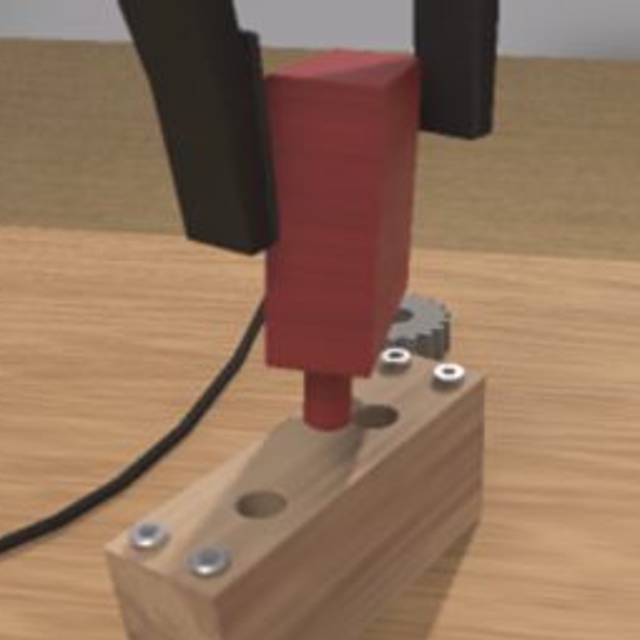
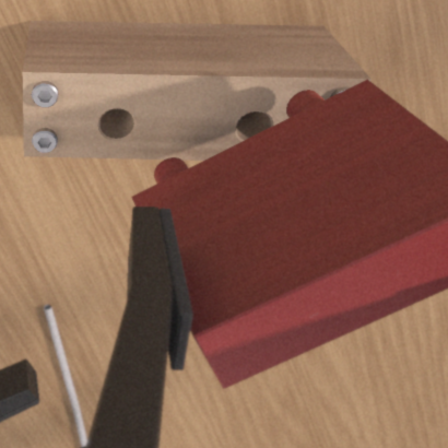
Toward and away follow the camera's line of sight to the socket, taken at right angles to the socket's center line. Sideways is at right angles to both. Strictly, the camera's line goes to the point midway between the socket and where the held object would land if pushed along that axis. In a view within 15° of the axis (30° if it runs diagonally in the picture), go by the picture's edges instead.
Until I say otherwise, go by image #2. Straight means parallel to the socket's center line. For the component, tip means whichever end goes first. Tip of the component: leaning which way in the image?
Left
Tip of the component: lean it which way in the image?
Right
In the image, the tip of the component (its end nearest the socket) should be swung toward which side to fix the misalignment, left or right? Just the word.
right
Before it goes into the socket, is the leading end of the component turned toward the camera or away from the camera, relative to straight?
toward
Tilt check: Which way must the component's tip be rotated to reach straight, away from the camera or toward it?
The tip must be rotated 4° away from the camera.
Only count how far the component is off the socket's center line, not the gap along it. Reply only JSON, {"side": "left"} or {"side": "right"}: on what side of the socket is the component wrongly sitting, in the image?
{"side": "right"}
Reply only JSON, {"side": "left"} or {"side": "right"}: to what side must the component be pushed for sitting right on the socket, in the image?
{"side": "left"}
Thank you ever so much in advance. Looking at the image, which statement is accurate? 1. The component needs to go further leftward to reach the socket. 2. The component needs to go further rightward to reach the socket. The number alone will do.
1
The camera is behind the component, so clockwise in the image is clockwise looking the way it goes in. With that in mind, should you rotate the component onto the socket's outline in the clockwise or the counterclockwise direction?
Rotate it in the clockwise direction.
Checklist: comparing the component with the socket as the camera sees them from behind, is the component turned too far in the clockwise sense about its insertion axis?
No
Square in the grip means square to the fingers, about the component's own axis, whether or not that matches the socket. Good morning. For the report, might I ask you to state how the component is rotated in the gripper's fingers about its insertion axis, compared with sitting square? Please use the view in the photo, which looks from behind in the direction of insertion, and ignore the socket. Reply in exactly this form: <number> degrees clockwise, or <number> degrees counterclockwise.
27 degrees counterclockwise
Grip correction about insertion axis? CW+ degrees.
+27°
